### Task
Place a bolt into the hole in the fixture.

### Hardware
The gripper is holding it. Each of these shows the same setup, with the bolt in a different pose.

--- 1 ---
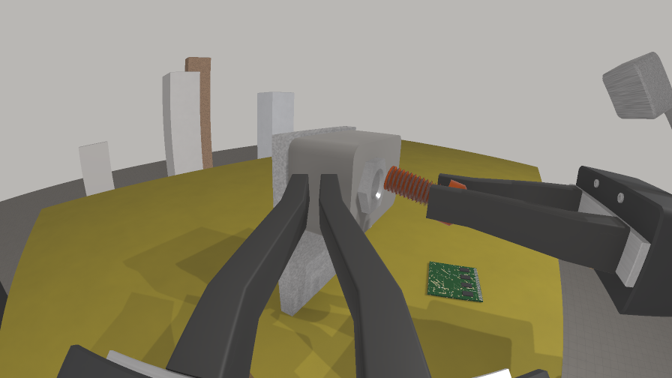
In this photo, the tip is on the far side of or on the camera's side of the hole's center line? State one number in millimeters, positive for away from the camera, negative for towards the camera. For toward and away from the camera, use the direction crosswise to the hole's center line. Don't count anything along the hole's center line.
-1.8
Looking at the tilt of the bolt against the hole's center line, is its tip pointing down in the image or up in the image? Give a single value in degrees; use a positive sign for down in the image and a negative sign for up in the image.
-11
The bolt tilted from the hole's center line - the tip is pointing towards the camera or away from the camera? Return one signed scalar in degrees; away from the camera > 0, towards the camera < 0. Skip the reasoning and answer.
-4

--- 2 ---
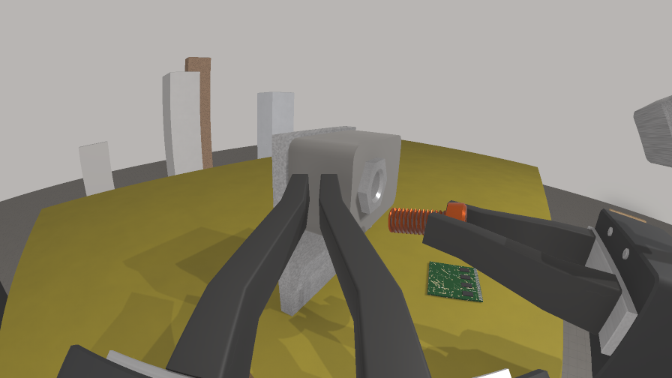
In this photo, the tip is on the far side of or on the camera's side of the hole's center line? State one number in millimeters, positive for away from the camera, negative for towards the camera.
+6.6
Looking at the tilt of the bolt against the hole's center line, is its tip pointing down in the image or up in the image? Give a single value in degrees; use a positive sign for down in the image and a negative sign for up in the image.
+9
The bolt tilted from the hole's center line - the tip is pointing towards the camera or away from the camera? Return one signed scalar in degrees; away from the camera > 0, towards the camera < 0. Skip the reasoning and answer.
+5

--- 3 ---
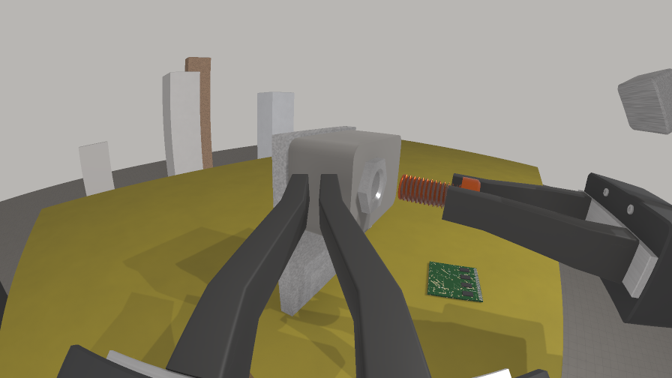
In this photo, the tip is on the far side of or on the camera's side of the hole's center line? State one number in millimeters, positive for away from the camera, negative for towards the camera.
+0.4
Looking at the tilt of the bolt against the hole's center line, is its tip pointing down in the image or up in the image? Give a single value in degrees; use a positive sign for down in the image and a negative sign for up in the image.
0
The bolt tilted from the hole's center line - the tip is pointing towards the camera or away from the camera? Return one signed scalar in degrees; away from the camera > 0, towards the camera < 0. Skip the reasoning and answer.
0

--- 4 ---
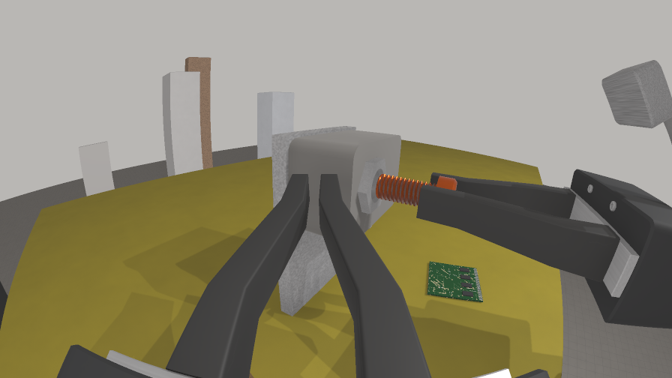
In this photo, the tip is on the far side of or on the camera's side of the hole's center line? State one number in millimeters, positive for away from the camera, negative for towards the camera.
+0.3
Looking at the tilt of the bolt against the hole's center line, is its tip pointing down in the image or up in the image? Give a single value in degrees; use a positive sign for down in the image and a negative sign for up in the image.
0
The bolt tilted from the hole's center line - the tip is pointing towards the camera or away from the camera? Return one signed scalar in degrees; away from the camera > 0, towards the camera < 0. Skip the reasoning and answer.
0

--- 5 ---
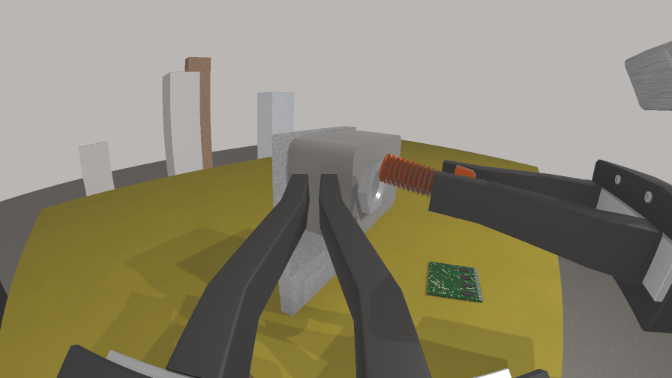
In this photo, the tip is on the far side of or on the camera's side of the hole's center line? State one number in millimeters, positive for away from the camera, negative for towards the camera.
-23.1
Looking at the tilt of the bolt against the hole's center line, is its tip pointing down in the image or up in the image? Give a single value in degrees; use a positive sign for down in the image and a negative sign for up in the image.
-8
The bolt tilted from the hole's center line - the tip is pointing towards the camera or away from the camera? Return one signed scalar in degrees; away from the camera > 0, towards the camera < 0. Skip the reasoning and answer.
-3

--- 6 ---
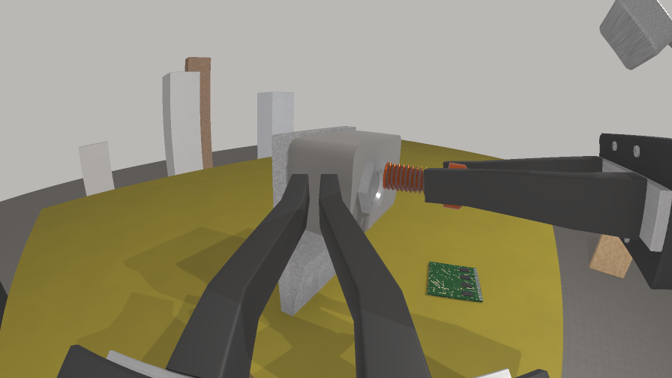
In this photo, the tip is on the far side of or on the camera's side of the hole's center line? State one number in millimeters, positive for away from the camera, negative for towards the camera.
-8.5
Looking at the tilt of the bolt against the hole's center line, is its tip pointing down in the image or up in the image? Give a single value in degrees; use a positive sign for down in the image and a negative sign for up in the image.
+2
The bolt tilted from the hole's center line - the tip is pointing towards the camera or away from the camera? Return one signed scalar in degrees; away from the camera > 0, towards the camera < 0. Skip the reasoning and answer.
-6

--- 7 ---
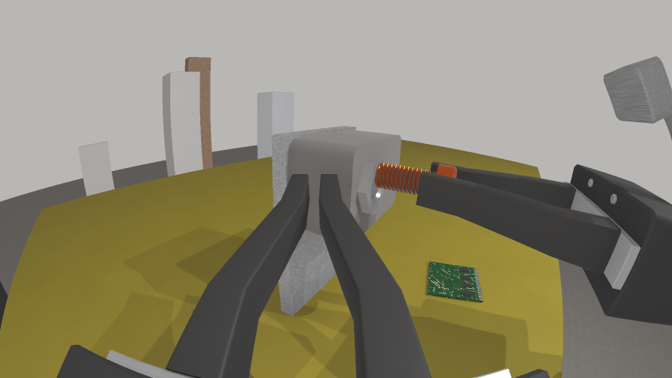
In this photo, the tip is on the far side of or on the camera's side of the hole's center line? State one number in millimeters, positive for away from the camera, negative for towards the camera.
-1.6
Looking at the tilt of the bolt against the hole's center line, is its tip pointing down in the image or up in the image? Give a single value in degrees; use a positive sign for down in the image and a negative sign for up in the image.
0
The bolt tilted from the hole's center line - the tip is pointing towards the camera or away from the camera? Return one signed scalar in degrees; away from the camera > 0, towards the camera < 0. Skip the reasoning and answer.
-1
